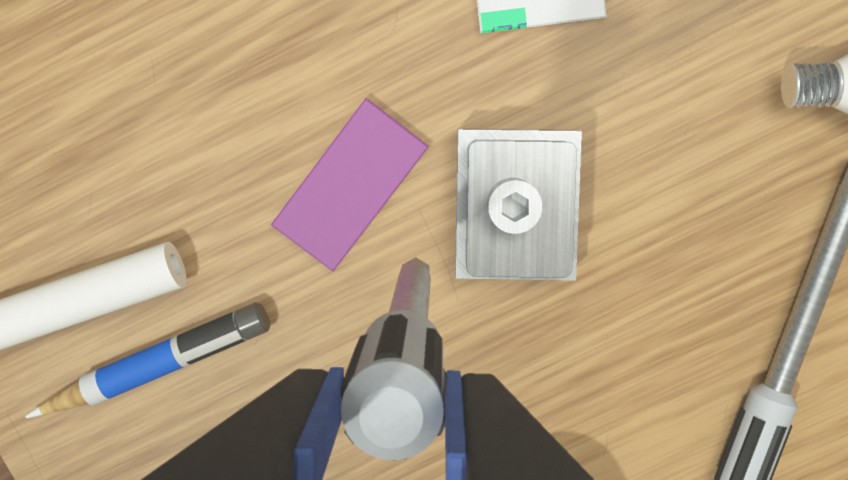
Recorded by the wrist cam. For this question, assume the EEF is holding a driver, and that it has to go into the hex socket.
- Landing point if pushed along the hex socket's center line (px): (417, 263)
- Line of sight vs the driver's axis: 10.4°
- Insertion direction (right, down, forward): [0.02, -0.14, 0.99]
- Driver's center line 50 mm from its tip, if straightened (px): (408, 312)
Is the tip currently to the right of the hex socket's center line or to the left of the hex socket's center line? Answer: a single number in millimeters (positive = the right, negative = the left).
-28.3
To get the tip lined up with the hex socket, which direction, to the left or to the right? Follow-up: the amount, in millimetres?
Right, 28.3 mm
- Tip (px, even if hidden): (415, 272)
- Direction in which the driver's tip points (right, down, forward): [0.02, -0.14, 0.99]
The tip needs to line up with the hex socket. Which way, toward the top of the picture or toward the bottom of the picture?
Up
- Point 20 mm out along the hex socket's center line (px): (521, 215)
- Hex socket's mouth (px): (515, 207)
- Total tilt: 0.0°
